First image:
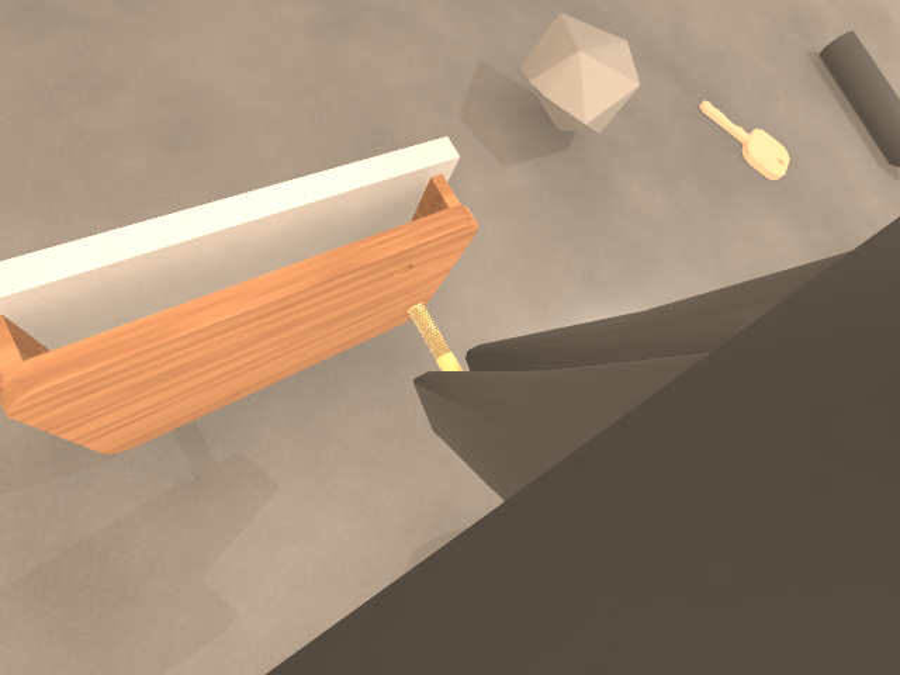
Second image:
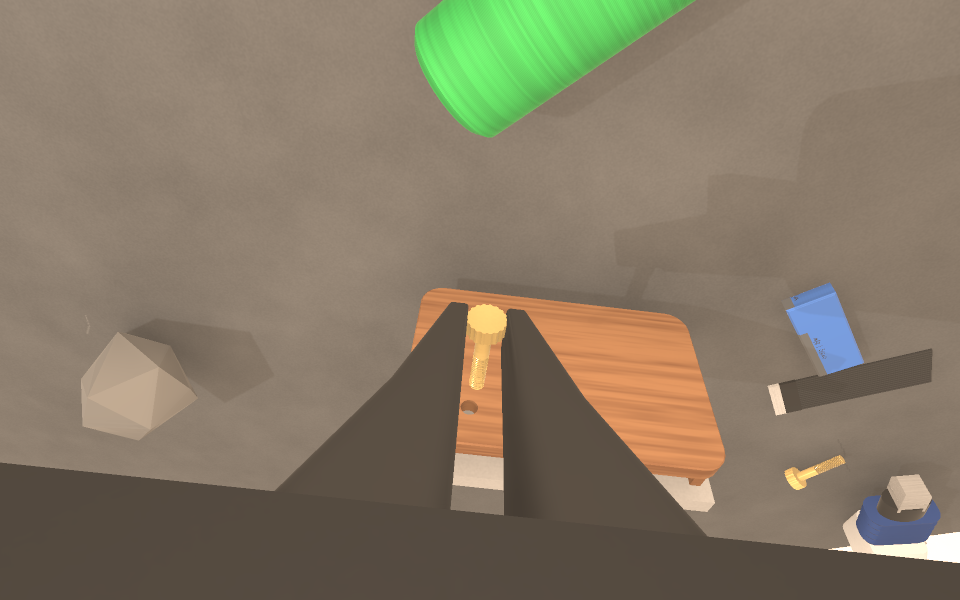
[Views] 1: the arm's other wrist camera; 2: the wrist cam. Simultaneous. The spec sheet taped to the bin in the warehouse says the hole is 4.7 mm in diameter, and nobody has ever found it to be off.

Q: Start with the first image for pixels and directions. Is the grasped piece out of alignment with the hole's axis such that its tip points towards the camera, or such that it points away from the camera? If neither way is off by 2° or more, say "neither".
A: neither
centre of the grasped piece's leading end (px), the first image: (415, 307)
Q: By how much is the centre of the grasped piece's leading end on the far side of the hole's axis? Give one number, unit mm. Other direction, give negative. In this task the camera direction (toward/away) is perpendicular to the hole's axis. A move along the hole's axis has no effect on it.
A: 1.2
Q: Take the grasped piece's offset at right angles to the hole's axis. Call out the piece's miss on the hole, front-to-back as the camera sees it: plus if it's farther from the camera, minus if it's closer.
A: +1.2 mm
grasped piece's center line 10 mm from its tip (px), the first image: (438, 347)
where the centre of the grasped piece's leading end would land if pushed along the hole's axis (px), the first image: (397, 276)
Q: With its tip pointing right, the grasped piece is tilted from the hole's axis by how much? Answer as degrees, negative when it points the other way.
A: 0
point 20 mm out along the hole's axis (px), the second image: (476, 359)
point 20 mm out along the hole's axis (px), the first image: (449, 350)
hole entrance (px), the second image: (469, 407)
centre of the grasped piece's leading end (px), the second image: (476, 384)
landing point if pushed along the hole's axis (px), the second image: (473, 402)
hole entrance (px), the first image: (403, 270)
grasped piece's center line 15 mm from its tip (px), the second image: (482, 346)
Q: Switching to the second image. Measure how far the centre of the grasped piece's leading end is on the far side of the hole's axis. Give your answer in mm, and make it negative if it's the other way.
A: 1.9
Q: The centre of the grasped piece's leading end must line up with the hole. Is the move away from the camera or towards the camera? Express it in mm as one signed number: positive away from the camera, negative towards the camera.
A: -1.9
